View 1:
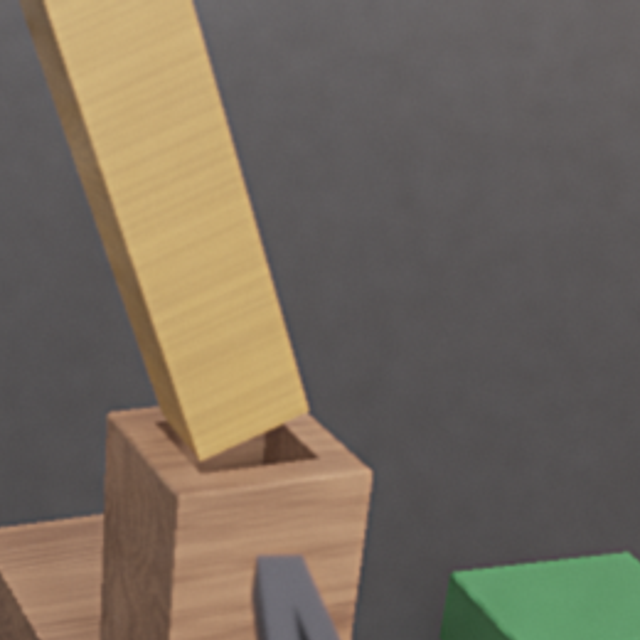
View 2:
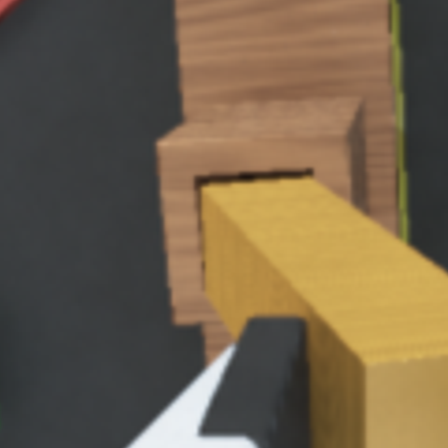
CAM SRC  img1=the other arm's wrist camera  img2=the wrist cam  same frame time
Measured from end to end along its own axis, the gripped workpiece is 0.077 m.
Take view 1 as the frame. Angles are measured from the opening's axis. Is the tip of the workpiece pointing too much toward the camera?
No

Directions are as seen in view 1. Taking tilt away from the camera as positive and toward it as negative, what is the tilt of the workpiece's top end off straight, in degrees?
-6.9°

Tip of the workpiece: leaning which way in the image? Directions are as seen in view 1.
Right
